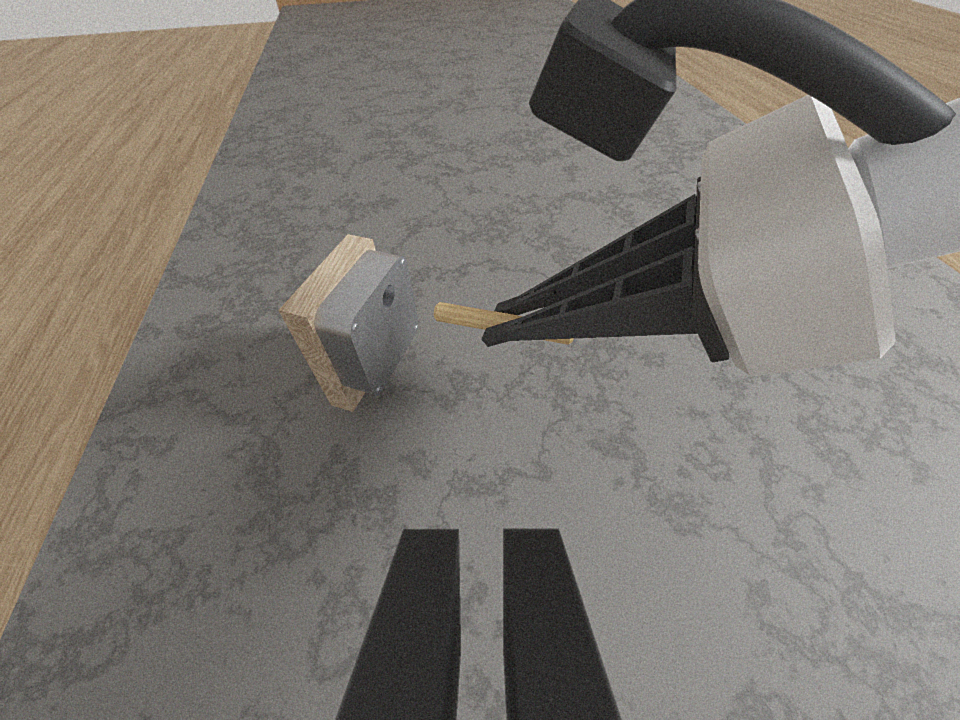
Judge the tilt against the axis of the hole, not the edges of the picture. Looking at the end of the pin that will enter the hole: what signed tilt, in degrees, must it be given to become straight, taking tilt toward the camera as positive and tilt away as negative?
-6°
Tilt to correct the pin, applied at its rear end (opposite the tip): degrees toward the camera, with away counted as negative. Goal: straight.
6°
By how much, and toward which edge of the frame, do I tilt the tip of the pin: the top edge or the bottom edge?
3° toward the top edge
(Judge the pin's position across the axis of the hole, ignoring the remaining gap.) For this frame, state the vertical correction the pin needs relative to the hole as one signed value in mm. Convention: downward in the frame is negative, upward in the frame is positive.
+1.9 mm
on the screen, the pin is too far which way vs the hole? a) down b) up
a
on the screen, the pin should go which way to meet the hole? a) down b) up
b
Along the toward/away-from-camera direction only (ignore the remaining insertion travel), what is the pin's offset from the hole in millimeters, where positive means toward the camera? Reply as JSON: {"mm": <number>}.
{"mm": -4.5}
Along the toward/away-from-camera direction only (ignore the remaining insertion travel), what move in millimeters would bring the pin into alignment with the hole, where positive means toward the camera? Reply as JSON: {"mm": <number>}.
{"mm": 4.5}
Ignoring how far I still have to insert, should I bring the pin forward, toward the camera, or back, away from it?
I should bring it forward.
